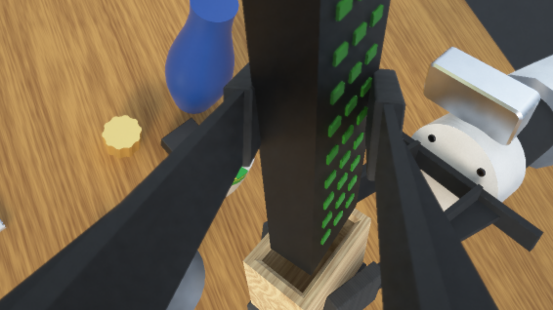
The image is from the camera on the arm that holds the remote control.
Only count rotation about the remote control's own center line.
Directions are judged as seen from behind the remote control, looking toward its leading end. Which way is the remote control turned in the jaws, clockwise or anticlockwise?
clockwise

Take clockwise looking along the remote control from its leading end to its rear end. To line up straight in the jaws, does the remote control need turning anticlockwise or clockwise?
clockwise

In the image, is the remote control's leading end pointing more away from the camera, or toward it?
away
